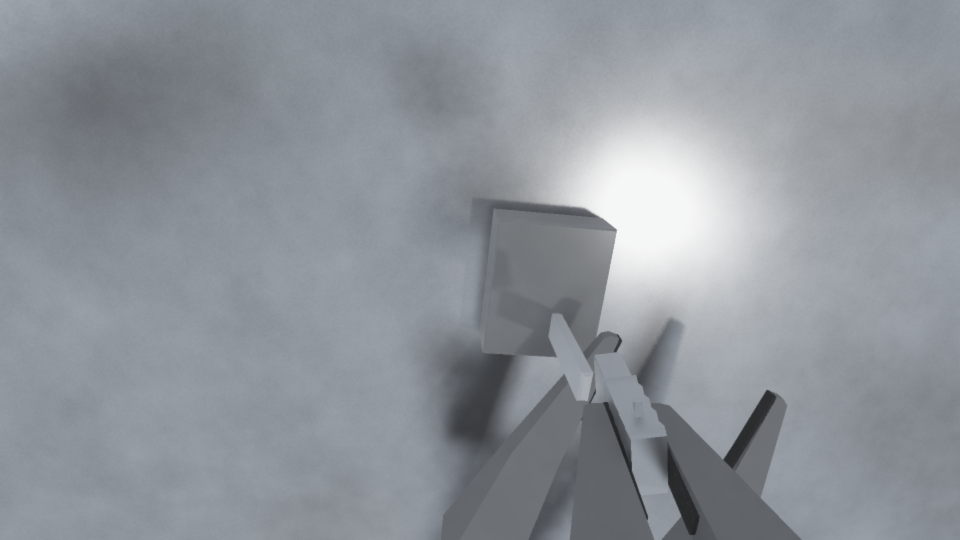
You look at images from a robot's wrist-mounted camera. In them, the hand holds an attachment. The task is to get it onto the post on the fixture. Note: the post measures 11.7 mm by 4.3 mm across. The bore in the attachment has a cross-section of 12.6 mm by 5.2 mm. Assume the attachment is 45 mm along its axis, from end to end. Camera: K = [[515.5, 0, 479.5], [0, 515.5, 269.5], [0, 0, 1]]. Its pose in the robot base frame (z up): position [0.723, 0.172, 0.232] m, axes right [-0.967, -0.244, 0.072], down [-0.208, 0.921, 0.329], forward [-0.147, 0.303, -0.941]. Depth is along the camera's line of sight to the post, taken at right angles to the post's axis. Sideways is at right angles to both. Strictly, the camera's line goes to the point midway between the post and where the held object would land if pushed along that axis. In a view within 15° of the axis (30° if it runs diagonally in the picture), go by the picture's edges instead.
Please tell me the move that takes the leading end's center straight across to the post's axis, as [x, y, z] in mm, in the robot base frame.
[0.7, 12.4, 0.0]
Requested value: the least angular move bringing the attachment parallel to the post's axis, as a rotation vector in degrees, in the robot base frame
[1, -4, 0]
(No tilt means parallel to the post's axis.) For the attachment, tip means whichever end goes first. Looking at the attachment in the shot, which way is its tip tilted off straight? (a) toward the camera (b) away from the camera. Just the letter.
b
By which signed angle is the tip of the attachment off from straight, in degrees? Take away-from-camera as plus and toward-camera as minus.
+2.4°
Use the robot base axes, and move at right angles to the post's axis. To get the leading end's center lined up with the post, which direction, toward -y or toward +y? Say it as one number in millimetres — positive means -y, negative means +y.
-12.4
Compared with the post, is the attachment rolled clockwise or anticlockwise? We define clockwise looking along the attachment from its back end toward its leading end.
Anticlockwise
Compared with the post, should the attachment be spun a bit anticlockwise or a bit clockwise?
clockwise
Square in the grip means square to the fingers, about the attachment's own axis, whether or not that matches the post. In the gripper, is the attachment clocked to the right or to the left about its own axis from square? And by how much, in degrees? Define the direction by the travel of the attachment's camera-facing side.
Left, 7.5°
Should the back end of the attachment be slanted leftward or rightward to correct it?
It should be slanted rightward.
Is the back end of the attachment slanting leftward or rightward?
It slants leftward.
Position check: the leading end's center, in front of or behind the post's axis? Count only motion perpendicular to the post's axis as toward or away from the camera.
In front
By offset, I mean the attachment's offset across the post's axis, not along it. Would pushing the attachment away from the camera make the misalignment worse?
No
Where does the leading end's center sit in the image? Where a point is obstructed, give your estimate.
(607, 374)
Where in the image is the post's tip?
(585, 388)
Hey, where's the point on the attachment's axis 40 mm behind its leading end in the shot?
(644, 454)
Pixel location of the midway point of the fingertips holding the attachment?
(623, 409)
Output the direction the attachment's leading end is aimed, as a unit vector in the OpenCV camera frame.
[0.00, -0.32, 0.95]
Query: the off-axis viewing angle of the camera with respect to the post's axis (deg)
35.6°
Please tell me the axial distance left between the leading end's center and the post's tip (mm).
10.7 mm
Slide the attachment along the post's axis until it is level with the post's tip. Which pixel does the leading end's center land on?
(598, 358)
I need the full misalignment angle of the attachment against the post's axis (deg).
4.2°
